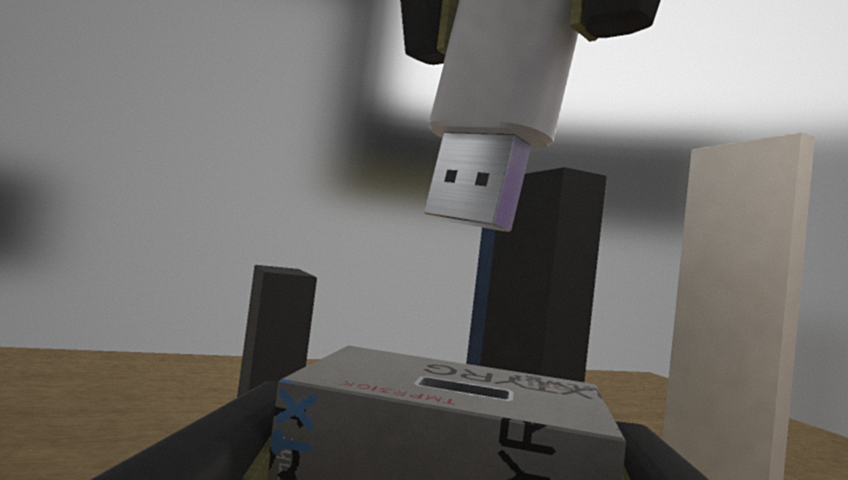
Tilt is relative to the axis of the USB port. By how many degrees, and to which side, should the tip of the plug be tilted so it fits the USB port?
7° to the right

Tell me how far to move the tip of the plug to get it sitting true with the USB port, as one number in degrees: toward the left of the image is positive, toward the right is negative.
-7°

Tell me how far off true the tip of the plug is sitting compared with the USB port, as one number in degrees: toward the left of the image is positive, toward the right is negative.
7°

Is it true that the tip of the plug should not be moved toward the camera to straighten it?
Yes

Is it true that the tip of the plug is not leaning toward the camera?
No

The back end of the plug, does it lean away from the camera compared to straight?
Yes

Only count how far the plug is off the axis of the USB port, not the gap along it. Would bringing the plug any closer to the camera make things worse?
Yes

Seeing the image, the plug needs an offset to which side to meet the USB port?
The right
